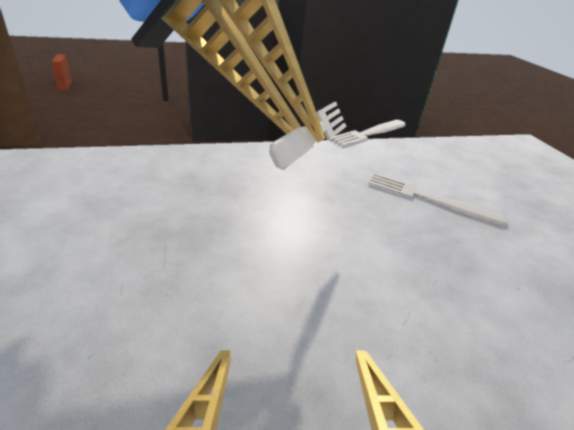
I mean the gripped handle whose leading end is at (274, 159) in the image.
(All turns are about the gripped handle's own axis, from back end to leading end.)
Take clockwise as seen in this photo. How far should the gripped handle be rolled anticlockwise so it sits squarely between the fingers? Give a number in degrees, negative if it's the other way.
11
